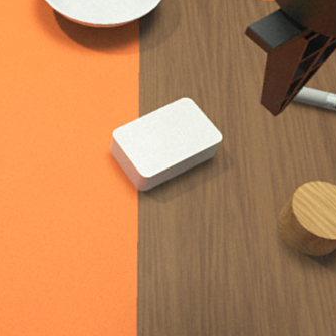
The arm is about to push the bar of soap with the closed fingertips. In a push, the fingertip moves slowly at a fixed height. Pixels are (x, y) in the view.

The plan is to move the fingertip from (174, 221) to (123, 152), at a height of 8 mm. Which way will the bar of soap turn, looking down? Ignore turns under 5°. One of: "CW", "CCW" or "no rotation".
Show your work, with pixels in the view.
In the view, it goes mostly up.
The center of mass is at (164, 143).
The push's line passes left of the center of mass.
Pushing up, left of the center of mass, turns it clockwise.
Answer: CW
